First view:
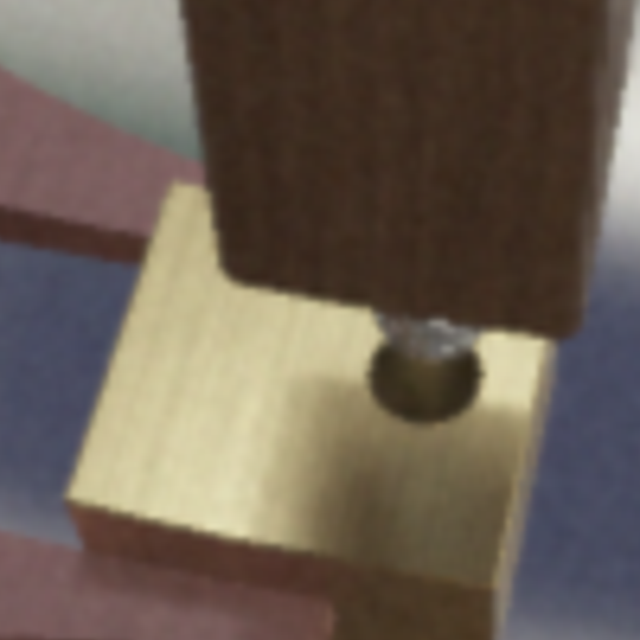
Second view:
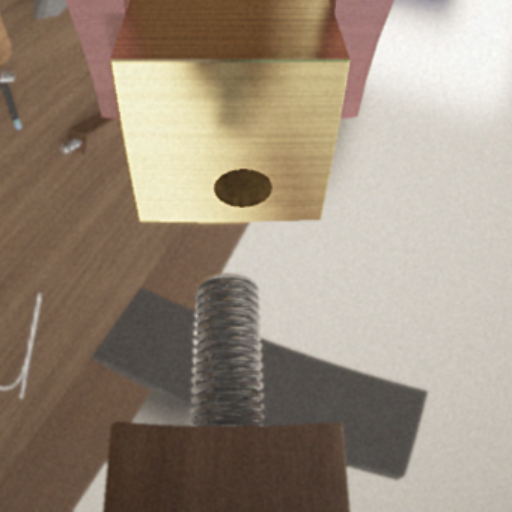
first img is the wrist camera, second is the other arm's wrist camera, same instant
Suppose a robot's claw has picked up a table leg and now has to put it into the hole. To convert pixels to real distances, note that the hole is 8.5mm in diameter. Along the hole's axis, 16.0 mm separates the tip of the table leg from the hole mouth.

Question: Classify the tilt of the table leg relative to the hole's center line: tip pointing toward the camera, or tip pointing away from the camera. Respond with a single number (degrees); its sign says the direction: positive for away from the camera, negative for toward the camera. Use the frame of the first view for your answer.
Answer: 0
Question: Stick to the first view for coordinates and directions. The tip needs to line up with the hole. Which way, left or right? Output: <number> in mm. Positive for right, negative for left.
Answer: -0.5
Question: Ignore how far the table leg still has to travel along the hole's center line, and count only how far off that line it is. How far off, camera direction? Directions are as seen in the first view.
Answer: 2.3 mm too close to the camera.
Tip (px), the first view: (432, 312)
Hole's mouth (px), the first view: (425, 373)
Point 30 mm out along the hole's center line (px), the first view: (422, 187)
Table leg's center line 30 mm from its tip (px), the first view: (429, 90)
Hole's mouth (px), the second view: (242, 189)
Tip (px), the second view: (227, 287)
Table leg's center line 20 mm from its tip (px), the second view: (227, 440)
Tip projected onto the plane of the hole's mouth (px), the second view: (228, 193)
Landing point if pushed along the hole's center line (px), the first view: (433, 401)
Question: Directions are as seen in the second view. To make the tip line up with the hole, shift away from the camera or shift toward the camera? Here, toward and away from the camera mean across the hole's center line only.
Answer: Toward
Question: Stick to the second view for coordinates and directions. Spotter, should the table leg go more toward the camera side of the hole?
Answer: Yes
